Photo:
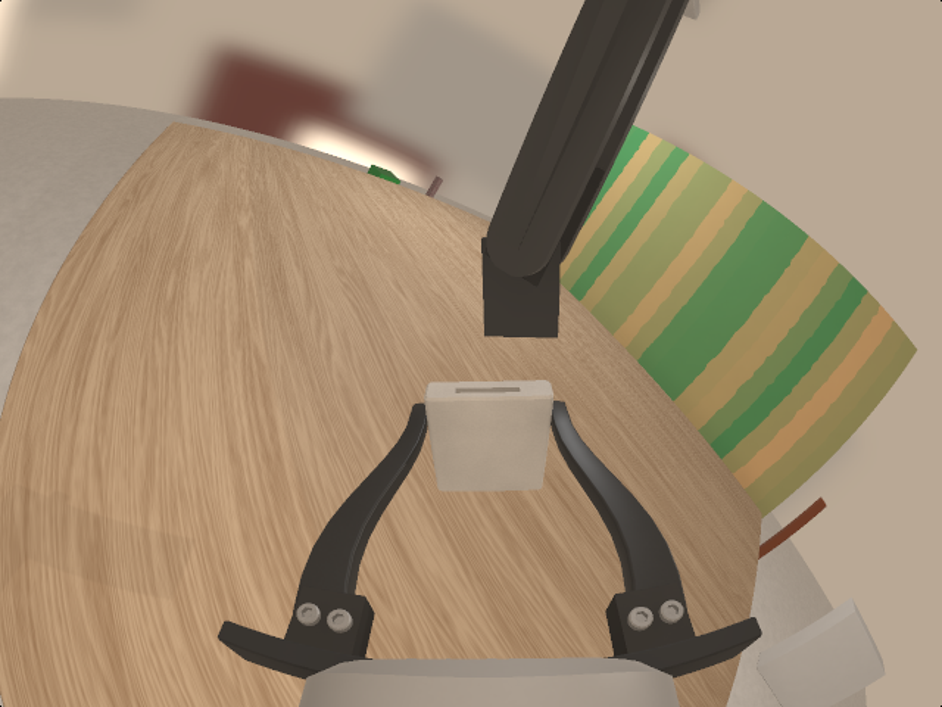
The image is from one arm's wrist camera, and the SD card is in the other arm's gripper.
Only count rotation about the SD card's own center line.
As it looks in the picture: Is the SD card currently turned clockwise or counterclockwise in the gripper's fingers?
counterclockwise
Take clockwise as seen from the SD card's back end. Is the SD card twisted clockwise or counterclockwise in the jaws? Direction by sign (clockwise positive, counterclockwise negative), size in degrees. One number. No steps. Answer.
-24
